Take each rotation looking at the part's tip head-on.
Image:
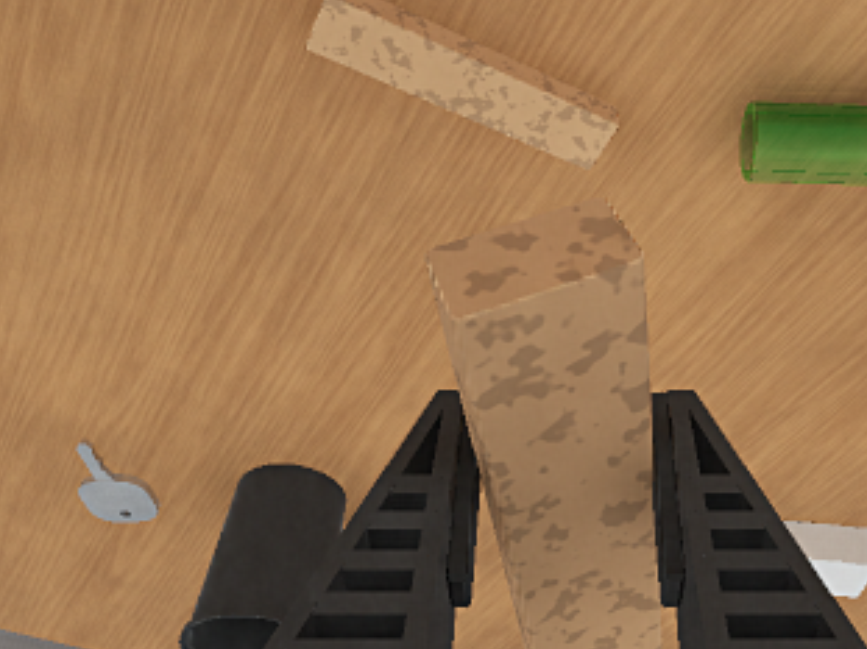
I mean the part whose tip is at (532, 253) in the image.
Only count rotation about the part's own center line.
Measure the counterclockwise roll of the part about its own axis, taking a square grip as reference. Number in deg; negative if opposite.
21

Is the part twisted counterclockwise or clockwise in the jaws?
Counterclockwise
